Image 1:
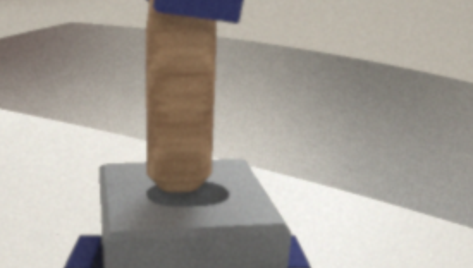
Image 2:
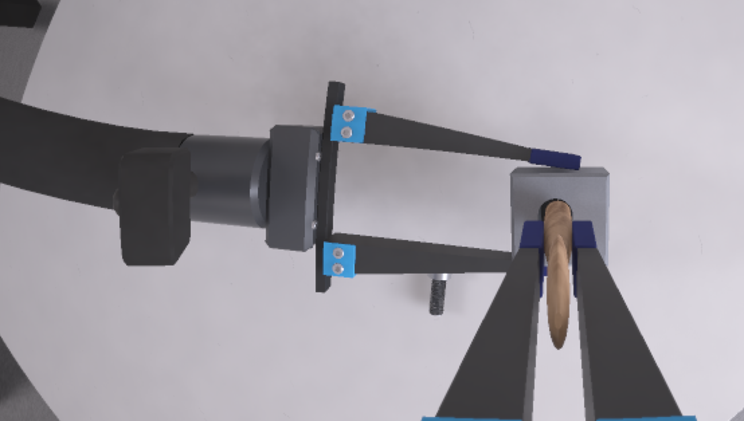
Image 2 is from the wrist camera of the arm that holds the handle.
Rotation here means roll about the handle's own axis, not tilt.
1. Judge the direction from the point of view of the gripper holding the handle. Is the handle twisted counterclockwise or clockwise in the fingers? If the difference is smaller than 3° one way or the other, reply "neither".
neither
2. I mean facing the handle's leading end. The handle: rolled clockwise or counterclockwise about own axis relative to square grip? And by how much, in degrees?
0°
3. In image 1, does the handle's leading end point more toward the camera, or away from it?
Away
